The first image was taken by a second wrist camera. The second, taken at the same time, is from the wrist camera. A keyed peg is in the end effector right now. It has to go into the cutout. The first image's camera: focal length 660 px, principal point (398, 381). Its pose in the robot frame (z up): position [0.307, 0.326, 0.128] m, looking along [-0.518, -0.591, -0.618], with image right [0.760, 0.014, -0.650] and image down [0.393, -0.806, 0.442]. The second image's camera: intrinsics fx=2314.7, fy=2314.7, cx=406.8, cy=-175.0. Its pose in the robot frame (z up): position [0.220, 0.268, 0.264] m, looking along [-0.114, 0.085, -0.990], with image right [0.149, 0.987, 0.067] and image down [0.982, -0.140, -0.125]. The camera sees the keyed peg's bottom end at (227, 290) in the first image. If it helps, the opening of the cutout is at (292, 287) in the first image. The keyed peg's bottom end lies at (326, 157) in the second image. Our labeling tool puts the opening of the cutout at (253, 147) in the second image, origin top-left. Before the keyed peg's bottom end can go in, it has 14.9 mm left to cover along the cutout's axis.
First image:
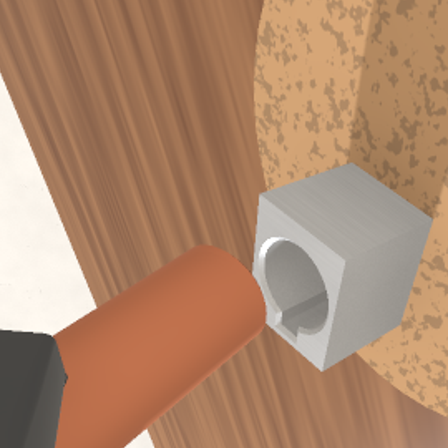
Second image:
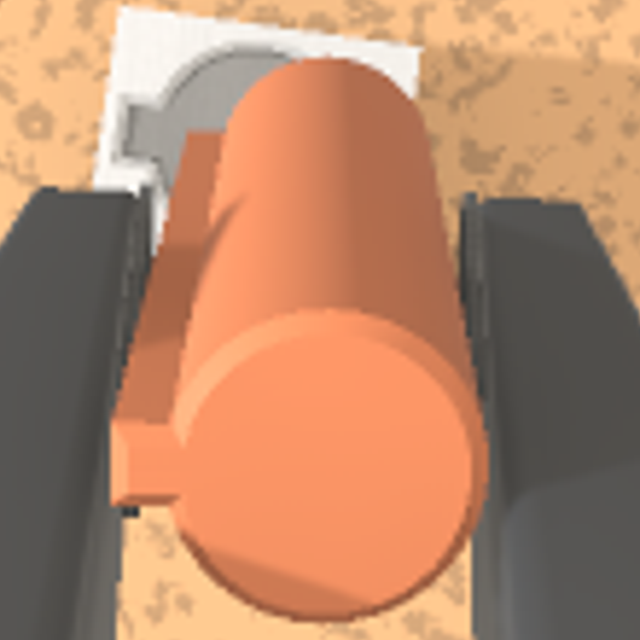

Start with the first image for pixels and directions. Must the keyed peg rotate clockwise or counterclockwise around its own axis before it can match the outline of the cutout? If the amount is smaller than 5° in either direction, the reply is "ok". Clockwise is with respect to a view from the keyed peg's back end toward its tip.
clockwise

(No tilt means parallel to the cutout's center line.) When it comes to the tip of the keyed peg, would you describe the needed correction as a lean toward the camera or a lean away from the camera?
Toward

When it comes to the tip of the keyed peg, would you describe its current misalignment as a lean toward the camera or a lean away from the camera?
Away

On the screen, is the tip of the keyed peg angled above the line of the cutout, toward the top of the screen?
Yes

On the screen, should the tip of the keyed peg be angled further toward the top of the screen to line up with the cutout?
No

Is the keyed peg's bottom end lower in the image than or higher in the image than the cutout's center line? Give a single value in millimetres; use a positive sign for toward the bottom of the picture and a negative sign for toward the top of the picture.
-4

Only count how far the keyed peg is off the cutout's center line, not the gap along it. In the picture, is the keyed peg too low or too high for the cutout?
It's too high in the picture.

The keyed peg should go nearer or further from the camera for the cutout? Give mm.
Further, 4 mm.
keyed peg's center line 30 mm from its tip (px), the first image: (82, 397)
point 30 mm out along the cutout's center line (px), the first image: (148, 355)
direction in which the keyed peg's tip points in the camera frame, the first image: [0.47, -0.57, 0.68]
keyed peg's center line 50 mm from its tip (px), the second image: (326, 355)
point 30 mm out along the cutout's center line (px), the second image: (254, 152)
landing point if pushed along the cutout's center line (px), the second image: (320, 154)
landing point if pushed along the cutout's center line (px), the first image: (295, 260)

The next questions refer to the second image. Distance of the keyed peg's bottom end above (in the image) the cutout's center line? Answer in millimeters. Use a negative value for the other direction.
-1
